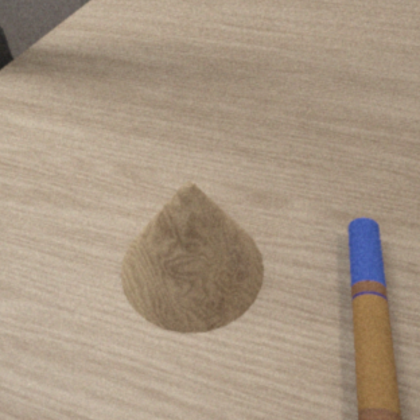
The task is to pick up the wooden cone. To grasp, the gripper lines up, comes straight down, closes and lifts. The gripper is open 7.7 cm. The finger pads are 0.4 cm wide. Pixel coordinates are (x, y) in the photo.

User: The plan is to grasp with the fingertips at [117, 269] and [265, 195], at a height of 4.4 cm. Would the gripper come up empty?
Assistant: Yes
